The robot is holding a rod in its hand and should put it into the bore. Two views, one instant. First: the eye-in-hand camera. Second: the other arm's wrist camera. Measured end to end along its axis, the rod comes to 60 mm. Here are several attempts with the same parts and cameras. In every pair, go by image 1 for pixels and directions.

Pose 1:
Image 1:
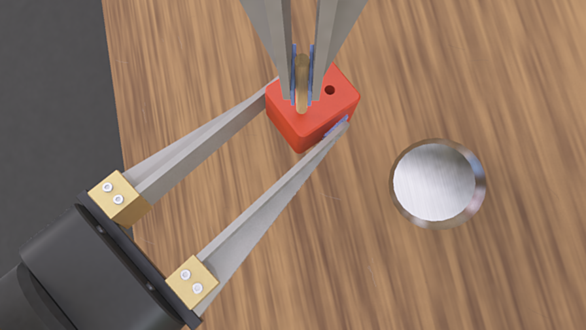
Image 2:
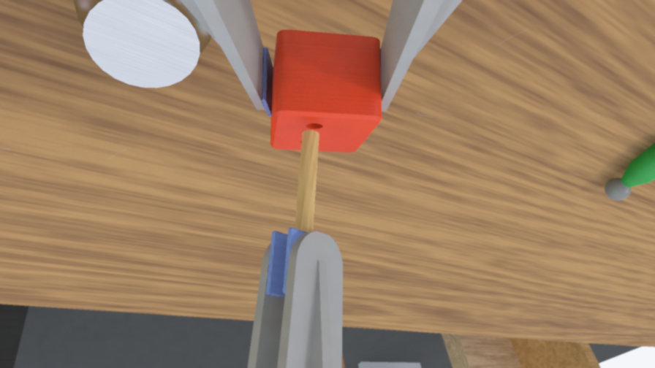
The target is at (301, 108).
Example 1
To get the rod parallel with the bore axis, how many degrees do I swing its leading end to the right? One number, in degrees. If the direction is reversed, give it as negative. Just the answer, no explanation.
-3
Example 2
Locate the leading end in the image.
(301, 108)

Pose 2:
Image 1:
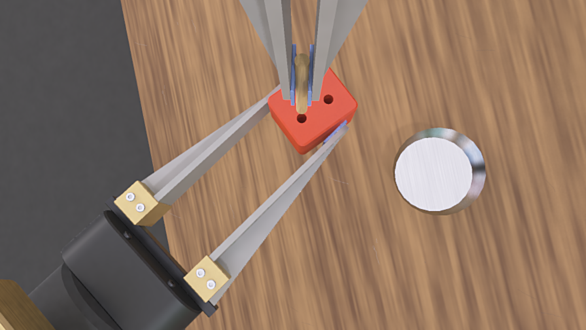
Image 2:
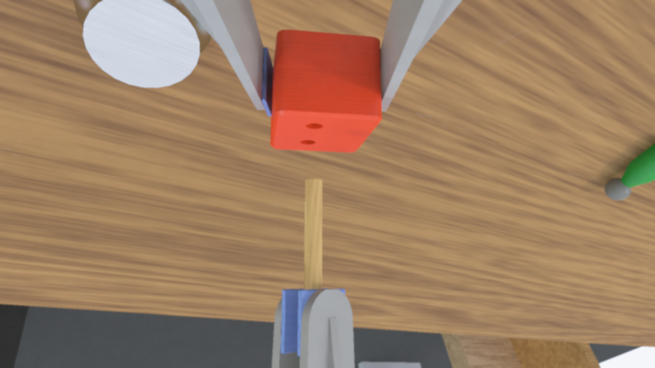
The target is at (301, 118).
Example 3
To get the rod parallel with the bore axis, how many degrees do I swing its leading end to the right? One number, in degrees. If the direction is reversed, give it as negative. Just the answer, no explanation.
0
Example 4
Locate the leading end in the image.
(301, 108)

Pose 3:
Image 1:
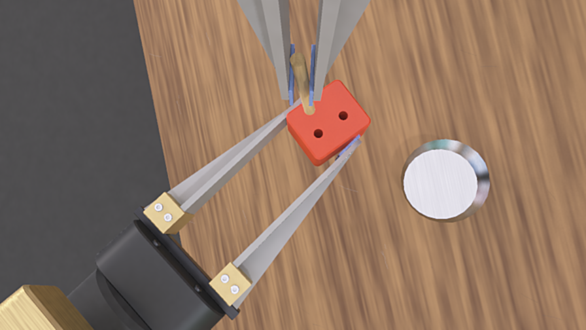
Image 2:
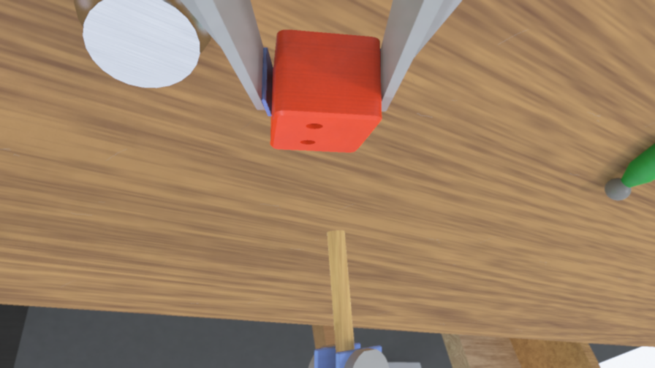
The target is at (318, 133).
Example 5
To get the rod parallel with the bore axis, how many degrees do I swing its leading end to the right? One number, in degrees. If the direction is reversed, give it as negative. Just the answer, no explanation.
-5
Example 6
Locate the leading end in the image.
(309, 109)

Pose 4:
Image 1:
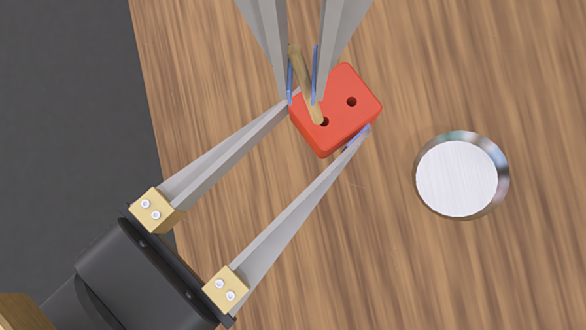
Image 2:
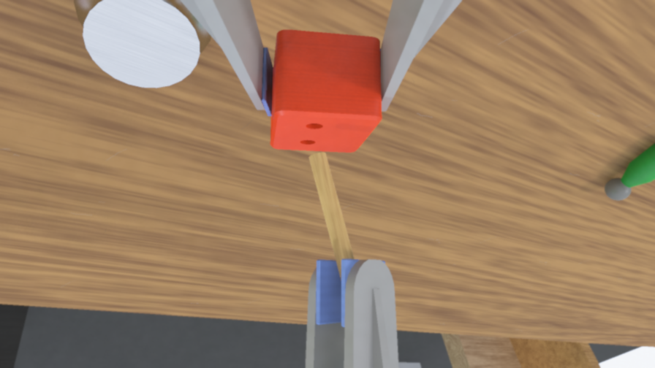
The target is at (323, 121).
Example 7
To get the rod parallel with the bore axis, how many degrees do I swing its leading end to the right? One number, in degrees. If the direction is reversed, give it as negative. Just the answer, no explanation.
-11
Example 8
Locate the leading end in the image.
(318, 119)
